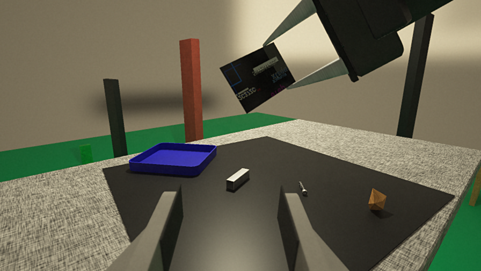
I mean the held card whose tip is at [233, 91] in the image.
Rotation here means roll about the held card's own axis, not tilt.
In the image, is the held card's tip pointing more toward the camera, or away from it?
toward

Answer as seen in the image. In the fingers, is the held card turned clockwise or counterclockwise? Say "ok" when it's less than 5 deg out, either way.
ok
